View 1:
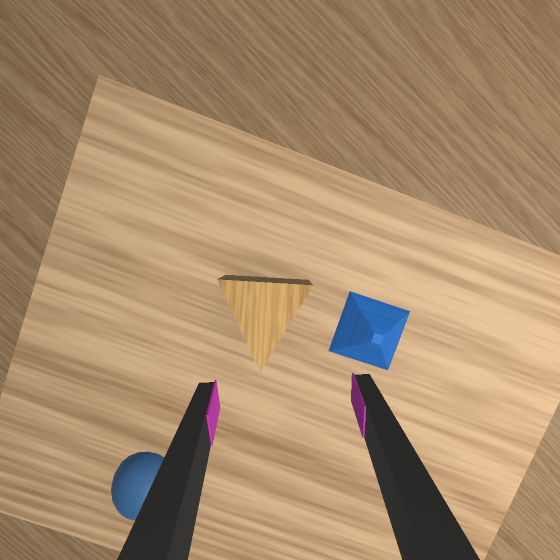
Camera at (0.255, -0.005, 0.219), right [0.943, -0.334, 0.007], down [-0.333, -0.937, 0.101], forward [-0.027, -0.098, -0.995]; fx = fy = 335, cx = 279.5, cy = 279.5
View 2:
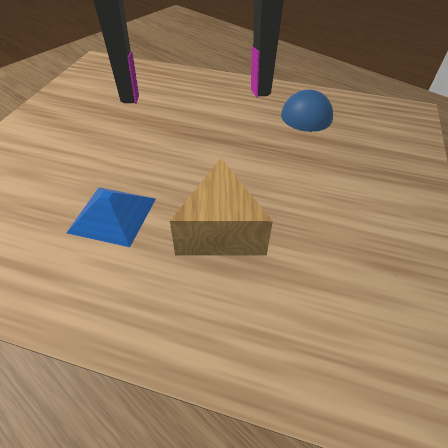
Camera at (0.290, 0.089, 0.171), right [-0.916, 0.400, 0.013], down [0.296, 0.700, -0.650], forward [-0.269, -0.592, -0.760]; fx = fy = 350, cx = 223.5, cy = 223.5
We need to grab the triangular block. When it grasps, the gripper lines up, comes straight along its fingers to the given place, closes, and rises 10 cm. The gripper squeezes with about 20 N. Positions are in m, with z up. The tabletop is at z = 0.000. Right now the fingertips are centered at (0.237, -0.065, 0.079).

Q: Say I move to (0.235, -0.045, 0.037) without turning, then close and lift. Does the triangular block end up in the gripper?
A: No.

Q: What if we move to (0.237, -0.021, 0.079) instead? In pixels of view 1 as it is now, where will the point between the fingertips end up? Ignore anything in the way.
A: (250, 295)

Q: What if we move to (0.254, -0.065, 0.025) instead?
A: (310, 342)
